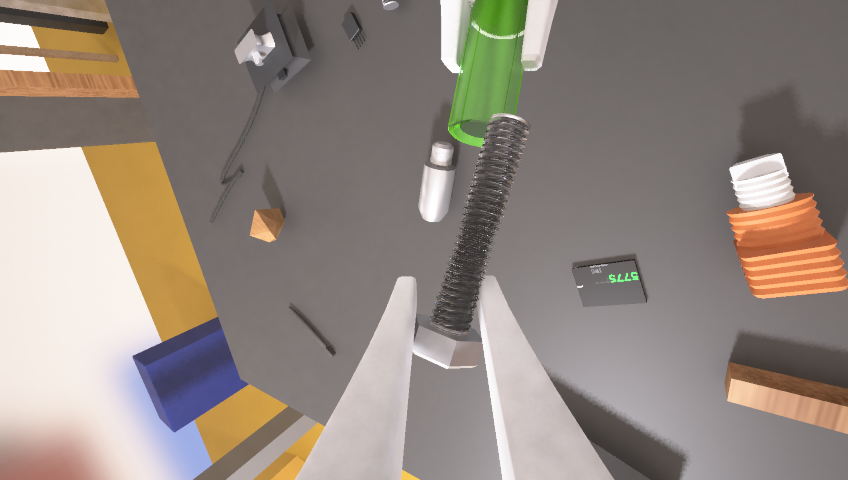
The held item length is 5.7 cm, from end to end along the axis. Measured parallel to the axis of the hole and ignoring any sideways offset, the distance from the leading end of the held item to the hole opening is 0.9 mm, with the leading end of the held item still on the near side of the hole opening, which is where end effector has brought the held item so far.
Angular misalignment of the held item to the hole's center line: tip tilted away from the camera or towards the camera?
towards

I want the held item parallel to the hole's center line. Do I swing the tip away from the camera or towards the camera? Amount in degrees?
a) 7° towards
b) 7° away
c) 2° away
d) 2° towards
b

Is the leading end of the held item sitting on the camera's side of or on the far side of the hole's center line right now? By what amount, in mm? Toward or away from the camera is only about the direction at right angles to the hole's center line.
11.4 mm to the camera's side

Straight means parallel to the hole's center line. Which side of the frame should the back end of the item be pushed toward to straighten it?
Right

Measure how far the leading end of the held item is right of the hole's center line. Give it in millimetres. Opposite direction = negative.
+7.1

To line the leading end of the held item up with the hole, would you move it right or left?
left

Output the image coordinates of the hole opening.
(479, 134)

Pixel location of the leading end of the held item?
(510, 121)

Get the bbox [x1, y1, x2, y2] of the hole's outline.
[458, 124, 499, 143]

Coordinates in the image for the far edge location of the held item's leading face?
(508, 128)

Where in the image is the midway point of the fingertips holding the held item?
(446, 289)

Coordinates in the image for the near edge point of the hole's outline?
(479, 125)

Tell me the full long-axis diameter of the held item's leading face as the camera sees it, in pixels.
41

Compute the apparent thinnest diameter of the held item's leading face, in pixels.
15

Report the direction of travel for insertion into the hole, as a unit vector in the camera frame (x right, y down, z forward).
[0.19, -0.97, 0.12]

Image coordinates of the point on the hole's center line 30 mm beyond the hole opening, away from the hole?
(458, 243)

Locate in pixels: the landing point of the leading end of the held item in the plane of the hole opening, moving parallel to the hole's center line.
(511, 118)

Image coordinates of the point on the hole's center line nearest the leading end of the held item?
(478, 137)

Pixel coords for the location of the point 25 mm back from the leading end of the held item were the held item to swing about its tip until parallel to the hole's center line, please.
(491, 225)
